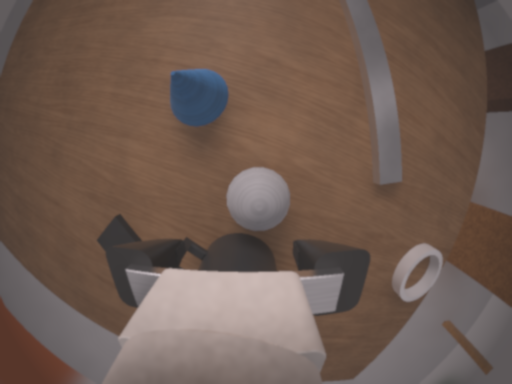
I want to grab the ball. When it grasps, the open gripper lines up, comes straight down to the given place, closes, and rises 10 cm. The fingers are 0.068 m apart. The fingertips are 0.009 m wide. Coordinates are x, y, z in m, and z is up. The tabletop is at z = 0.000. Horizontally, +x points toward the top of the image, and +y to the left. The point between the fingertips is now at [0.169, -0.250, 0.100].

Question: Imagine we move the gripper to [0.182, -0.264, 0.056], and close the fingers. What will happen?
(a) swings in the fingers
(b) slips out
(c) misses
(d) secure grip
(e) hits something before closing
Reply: b

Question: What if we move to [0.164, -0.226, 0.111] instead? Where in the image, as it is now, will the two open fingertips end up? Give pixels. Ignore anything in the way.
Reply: [147, 258] and [254, 263]
